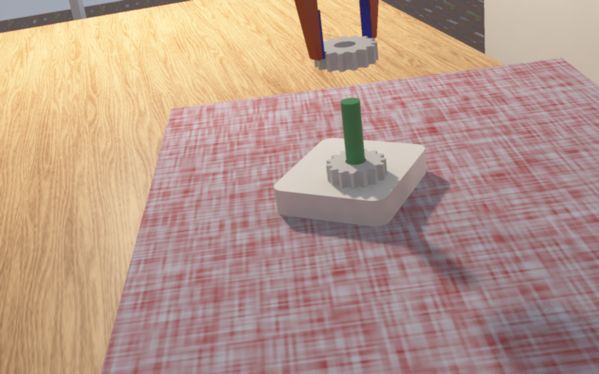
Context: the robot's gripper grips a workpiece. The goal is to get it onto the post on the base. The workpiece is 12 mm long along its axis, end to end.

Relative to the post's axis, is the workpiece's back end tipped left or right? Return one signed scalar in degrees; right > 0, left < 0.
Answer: 0
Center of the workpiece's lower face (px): (346,62)
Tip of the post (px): (350,101)
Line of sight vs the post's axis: 70°
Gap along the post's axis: 26.9 mm
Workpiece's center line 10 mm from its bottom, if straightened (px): (345,47)
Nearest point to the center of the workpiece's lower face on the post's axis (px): (346,62)
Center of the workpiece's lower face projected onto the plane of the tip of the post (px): (350,101)
